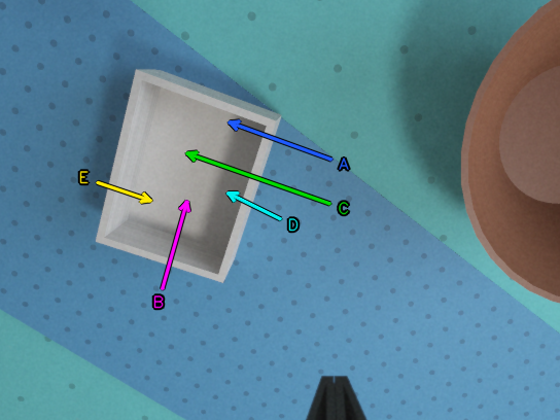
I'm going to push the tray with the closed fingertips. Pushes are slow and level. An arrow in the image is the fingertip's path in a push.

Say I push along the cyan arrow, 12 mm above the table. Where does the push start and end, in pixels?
From (280, 218) to (228, 193)

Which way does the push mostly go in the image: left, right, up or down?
left

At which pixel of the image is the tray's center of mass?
(193, 174)

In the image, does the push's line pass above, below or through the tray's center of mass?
Through it

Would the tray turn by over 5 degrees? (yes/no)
no
